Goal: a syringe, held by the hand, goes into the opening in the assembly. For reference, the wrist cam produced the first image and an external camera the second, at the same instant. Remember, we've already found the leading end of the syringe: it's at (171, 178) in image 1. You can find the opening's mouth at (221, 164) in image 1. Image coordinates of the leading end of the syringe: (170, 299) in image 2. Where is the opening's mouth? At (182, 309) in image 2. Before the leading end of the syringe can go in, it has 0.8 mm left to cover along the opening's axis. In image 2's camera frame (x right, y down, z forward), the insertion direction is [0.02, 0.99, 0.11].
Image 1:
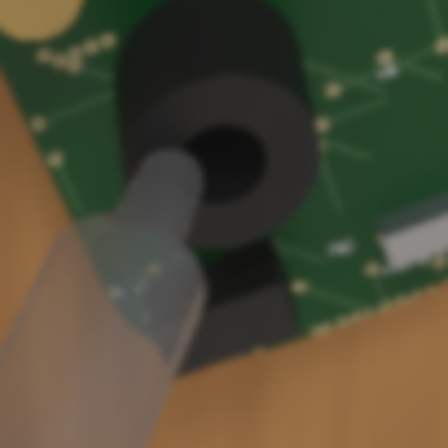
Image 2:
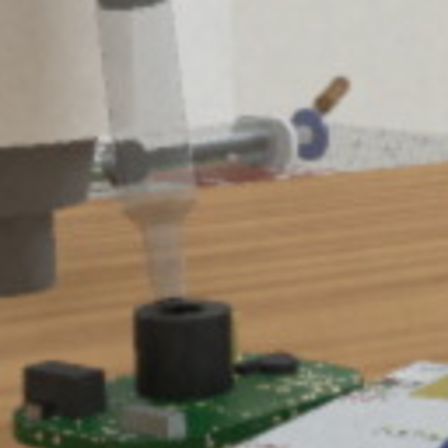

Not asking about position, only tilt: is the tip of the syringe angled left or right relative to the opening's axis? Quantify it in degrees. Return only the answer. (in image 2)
5 degrees right
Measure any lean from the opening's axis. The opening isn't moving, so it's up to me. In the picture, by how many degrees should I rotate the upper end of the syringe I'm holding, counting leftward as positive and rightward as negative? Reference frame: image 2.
-5°
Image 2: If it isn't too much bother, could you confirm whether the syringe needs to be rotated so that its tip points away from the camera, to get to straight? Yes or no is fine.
Yes
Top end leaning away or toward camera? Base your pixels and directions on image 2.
away
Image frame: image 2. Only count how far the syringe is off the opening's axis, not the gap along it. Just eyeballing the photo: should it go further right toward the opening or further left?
It should go further right.
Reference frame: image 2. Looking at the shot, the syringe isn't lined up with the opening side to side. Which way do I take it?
Right
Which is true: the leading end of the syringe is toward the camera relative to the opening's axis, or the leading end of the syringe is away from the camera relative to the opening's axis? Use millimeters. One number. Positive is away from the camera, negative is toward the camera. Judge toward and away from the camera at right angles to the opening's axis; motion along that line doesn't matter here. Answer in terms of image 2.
3.2
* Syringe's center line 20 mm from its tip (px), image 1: (99, 338)
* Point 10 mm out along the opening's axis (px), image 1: (234, 247)
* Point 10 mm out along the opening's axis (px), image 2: (180, 240)
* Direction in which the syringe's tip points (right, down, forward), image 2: [0.15, 0.97, -0.17]
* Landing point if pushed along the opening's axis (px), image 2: (170, 305)
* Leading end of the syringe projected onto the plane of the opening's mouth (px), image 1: (170, 171)
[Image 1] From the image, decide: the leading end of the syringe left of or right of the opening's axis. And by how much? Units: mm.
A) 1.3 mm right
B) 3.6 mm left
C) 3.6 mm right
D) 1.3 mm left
B
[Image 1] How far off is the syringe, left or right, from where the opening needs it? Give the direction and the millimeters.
3.6 mm left
